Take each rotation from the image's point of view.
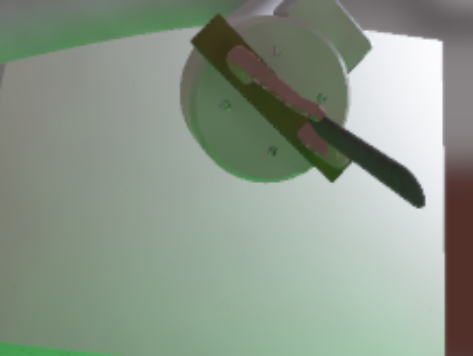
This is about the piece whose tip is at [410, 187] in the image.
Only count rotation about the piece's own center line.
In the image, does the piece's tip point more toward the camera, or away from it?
Toward
